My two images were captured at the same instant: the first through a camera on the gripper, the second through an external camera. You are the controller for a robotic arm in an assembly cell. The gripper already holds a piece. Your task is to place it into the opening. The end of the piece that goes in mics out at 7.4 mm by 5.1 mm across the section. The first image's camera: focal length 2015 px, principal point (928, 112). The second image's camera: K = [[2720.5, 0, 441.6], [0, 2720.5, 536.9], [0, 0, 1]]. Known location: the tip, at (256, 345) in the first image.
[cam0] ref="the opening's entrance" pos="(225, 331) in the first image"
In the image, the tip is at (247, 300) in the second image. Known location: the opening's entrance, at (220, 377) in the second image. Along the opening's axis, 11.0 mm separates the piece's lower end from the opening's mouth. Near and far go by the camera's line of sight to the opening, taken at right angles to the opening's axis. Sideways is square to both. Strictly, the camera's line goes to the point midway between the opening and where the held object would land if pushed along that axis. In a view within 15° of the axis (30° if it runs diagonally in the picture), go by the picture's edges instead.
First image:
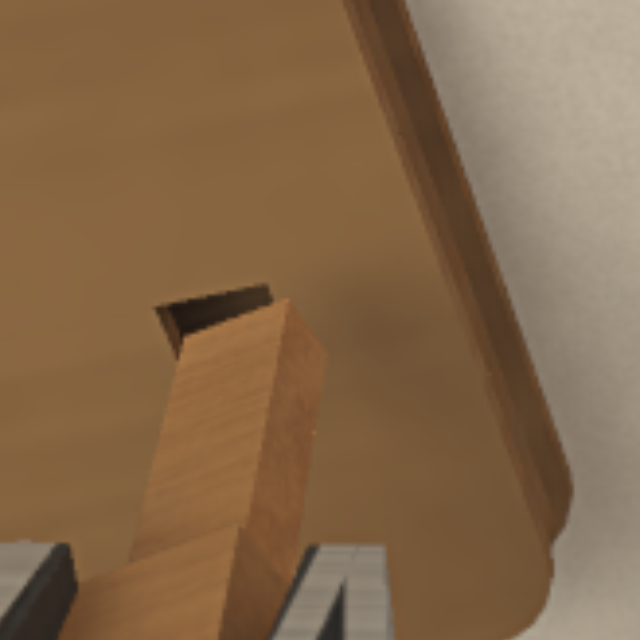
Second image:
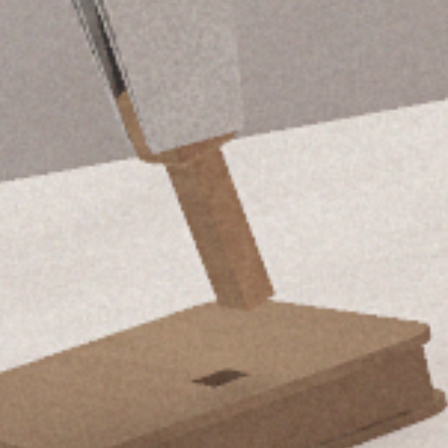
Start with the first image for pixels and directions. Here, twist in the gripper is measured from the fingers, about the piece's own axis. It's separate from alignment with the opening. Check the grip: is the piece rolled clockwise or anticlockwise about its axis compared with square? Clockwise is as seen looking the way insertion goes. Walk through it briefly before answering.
Across its tip, its midline runs from (204, 364) to (308, 325)
Square in the fingers, that would run from (197, 349) to (314, 340)
So it's rolled about 21° anticlockwise
Answer: Anticlockwise

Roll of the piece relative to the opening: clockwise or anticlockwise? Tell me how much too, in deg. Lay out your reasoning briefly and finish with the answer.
Across its tip, its midline runs from (204, 364) to (308, 325)
Matched to the opening, that would run from (201, 359) to (311, 330)
So it's rolled about 7° anticlockwise
Answer: 7° anticlockwise

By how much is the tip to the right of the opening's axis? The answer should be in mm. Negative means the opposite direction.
2.2

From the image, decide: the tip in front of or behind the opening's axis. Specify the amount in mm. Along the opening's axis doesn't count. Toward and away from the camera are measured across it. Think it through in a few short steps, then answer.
The first image: tip at (256, 345), opening at (225, 331)
The second image: tip at (247, 300), opening at (220, 377)
Let g be the gap along the axis, d the offset away from the first image's camera, and s the offset to the right in the first image
s ≈ 2.2 mm
In the first image it looks -0.1 mm out along the axis: 0.57 g + 0.82 d - 0.01 s = -0.1
In the second image it looks 9.7 mm out along the axis: 0.98 g + 0.08 d - 0.2 s = 9.7
Solving: g = 11.0 mm, d = -7.7 mm
Answer: 7.7 mm in front

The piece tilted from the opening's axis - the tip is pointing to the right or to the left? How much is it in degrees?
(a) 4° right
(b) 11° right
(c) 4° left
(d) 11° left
d

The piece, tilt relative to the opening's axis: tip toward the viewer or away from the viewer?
Toward

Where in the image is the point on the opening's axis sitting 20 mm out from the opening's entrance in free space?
(130, 493)

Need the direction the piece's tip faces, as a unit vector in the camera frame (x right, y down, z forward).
[-0.15, -0.53, 0.83]

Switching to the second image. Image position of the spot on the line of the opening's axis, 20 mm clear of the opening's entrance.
(185, 244)

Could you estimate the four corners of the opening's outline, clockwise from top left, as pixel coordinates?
(189, 381), (226, 368), (251, 373), (214, 387)

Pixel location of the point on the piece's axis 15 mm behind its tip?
(211, 205)

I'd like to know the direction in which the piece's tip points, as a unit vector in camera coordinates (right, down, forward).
[0.31, 0.84, 0.44]

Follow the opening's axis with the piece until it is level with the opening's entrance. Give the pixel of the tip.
(266, 373)

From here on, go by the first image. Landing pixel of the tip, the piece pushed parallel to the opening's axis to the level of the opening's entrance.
(300, 265)

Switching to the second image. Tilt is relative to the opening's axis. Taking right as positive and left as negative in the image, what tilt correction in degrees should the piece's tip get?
-6°

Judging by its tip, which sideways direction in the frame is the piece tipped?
Right

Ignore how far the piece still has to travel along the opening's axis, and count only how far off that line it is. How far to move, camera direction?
4.9 mm away from the camera.

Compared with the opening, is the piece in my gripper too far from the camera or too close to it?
It's too close to the camera.

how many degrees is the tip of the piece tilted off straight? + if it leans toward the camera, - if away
-9°

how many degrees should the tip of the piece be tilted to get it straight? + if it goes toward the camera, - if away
+9°
